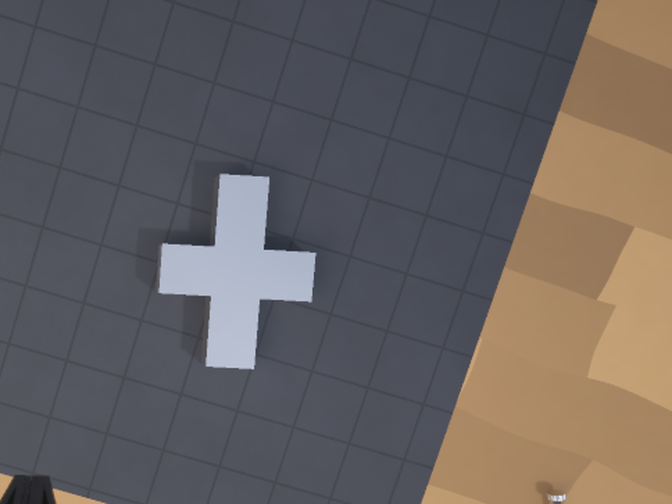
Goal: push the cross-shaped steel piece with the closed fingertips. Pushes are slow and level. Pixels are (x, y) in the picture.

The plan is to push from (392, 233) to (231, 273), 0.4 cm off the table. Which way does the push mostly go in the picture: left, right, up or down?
left

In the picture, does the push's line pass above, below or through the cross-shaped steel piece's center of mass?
Through it

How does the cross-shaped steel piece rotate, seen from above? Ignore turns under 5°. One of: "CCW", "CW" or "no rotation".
no rotation
